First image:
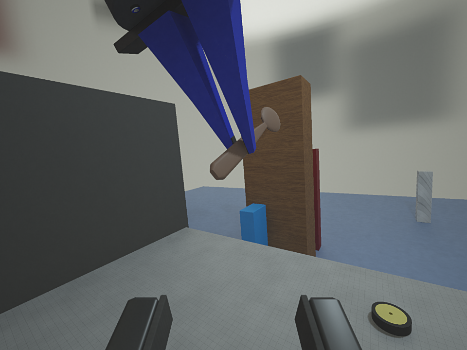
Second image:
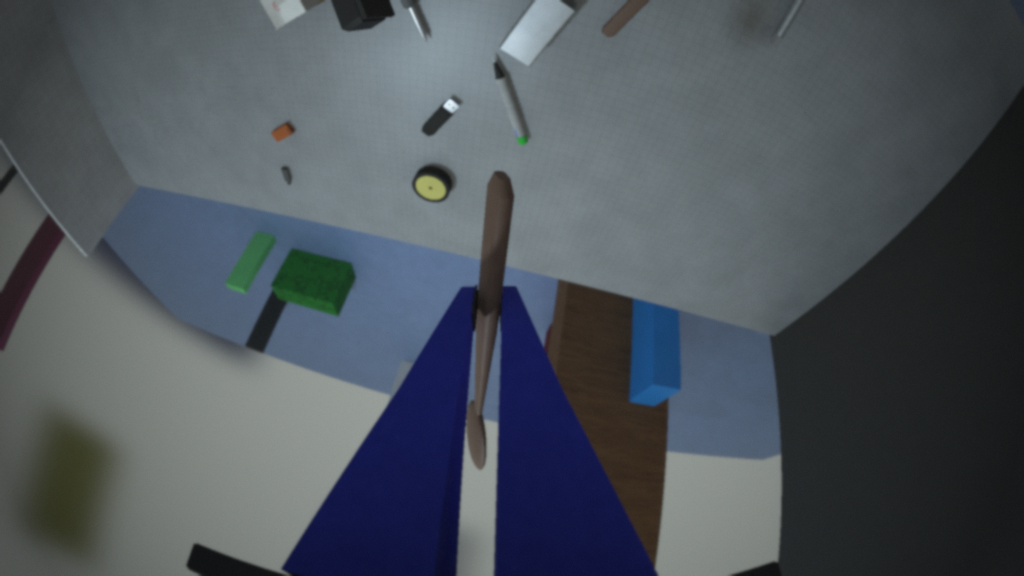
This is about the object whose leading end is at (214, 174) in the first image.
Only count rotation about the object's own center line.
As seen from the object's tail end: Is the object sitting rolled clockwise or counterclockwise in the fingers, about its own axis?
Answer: clockwise
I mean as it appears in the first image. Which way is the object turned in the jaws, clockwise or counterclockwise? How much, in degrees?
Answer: counterclockwise, 17.3°
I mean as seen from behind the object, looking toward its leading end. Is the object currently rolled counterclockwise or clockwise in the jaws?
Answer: clockwise
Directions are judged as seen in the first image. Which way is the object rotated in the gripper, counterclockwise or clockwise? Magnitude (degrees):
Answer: counterclockwise, 17.3°
